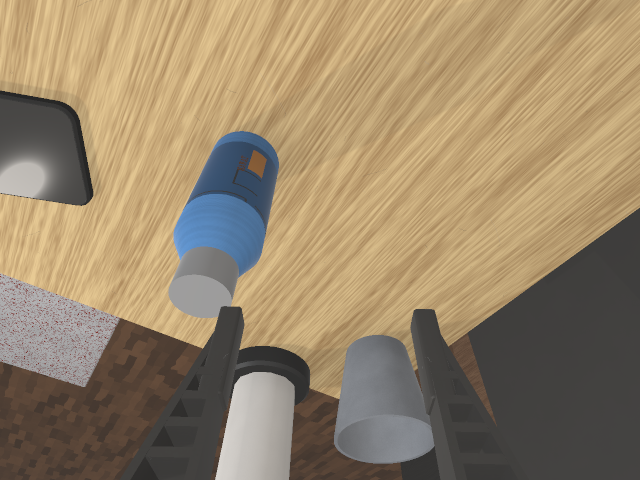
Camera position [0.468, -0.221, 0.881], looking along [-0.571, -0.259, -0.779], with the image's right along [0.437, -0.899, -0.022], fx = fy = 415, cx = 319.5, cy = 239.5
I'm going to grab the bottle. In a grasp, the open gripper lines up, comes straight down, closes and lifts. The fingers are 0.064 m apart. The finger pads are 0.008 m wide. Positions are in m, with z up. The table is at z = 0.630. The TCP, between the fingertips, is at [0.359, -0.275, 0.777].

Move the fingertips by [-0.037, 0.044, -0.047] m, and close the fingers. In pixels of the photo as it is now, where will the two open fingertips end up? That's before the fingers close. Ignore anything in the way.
[150, 258] and [279, 260]

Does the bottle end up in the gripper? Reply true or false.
true
